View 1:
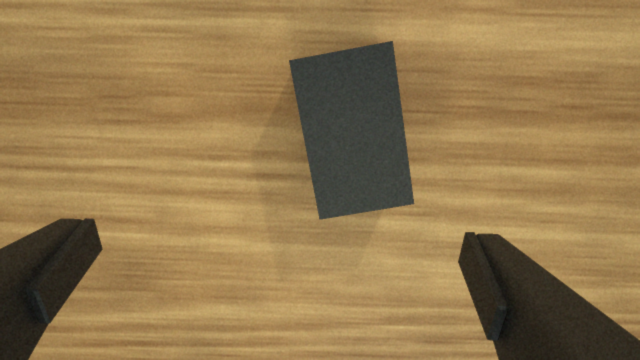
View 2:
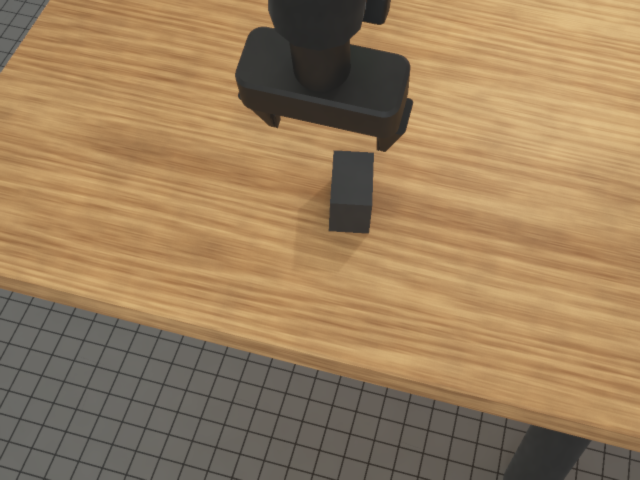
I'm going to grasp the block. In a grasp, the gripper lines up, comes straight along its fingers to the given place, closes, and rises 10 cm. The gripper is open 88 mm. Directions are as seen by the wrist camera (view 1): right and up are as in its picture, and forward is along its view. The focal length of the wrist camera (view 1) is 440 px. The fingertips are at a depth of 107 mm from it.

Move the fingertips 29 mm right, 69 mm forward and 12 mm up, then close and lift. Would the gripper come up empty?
Yes.

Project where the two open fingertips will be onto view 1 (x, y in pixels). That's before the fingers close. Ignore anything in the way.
[257, 182] and [478, 189]

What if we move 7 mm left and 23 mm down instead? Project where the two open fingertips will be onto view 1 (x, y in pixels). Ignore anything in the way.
[69, 326] and [430, 340]

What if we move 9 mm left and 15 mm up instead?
[63, 170] and [425, 182]

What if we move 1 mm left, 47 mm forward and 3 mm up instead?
[163, 209] and [414, 218]

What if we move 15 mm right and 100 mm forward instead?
[238, 207] and [424, 214]

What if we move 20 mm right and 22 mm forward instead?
[205, 224] and [505, 235]

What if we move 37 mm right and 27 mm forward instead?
[264, 222] and [553, 233]
